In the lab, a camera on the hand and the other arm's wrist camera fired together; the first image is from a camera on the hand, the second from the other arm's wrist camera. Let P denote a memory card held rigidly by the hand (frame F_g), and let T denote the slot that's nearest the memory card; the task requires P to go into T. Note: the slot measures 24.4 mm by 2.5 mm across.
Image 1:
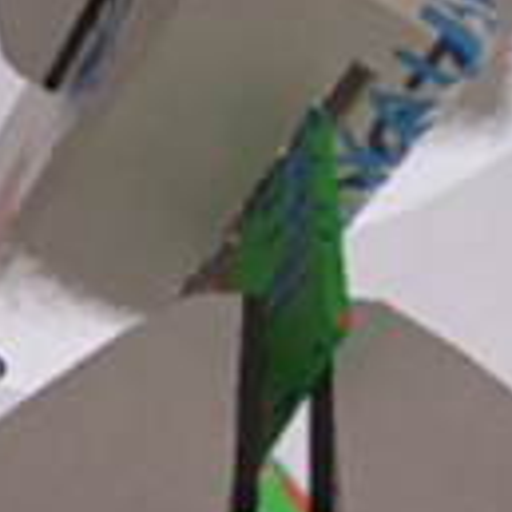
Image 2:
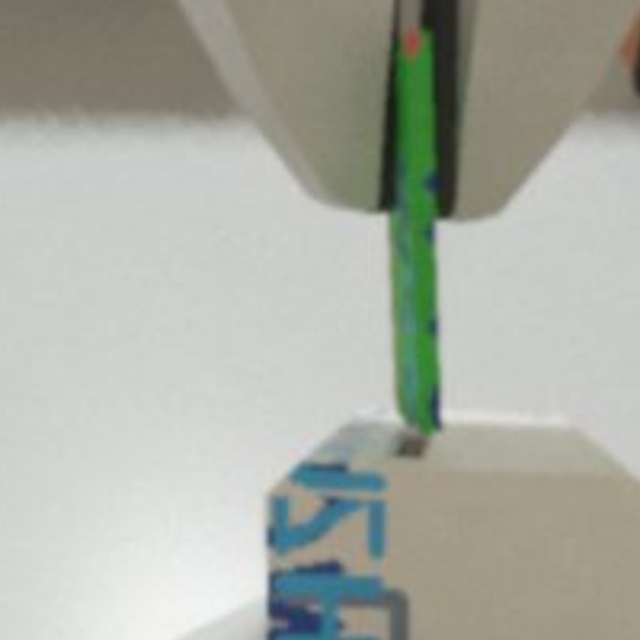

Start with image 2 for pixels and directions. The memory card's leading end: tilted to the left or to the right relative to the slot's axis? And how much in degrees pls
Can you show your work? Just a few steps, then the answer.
Leading end at [416, 422]
30 mm back along its center line: [404, 87]
If it were straight, that would be at [422, 88]
The difference has a component of 18.2 px to the left
At about 11.1 px/mm, that's 18.2 / 11.1 = 1.6 mm
Its back end leans asin(1.6 / 30) = 3° that way, so its leading end points to the right
Final answer: 3° right
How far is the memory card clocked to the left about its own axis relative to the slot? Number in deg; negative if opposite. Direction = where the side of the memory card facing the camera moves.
-8
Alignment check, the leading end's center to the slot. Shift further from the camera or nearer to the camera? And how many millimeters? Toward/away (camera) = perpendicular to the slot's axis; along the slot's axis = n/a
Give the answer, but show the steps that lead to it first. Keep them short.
Image 2: leading end at [416, 422], slot at [411, 443]
Image 1: leading end at [270, 197], slot at [297, 158]
Let g be the gap along the axis, d the offset away from image 2's camera, and s the offset to the right in image 2
s ≈ 0.4 mm
In image 2 it looks 2.0 mm out along the axis: 1.0 g + 0.1 d = 2.0
In image 1 it looks 4.1 mm out along the axis: 0.55 g + 0.72 d - 0.42 s = 4.1
Solving: g = 1.5 mm, d = 4.8 mm
Final answer: 4.8 mm nearer
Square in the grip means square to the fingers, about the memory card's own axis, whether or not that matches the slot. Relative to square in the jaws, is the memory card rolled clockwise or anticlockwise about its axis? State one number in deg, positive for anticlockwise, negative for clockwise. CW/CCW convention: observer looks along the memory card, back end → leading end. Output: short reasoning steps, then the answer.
Across its leading end, its midline runs from [405, 423] to [427, 422]
Square in the fingers, that would run from [407, 423] to [425, 422]
So it's rolled about 23° clockwise
Final answer: -23
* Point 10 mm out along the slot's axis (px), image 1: [297, 215]
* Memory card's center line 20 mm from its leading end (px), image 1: [276, 327]
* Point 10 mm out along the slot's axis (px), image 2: [413, 333]
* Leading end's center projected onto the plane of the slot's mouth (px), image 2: [416, 438]
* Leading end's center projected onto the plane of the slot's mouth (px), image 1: [270, 189]
